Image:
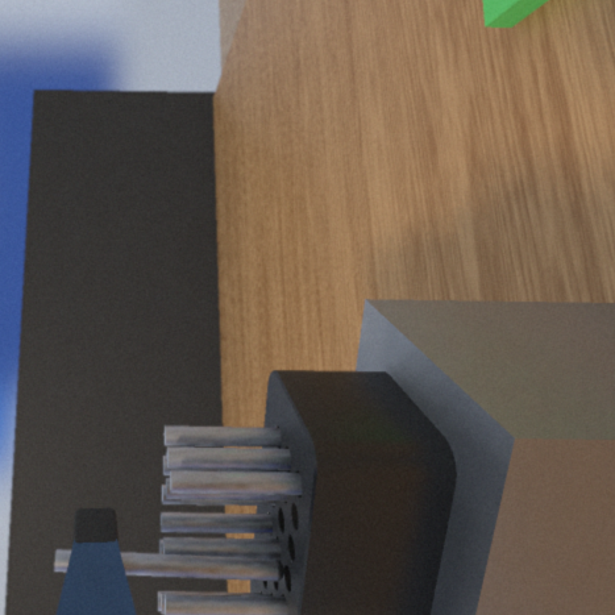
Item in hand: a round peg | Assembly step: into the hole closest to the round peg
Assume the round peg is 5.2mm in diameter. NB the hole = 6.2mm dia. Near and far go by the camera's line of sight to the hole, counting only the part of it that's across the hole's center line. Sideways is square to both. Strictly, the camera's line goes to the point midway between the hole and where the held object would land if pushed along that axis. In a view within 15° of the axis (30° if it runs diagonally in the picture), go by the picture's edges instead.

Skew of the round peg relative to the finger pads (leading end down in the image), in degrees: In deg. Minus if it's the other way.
2
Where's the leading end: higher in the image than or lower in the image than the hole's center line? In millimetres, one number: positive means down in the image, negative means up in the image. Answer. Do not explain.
-1.8
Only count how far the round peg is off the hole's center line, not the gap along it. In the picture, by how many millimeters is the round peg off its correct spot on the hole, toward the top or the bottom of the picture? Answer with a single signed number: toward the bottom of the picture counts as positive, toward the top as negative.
-1.8 mm
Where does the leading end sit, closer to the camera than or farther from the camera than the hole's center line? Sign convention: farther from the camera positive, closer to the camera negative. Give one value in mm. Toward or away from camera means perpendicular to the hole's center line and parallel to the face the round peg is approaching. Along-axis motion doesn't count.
2.0
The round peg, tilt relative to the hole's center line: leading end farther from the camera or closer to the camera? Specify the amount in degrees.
0 degrees
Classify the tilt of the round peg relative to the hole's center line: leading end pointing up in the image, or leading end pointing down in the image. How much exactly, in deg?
Down, 1 degree
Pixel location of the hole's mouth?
(287, 578)
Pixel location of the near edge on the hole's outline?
(290, 578)
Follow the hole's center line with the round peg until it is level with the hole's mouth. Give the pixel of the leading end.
(284, 570)
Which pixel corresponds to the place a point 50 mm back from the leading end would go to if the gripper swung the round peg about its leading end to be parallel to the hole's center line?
(96, 567)
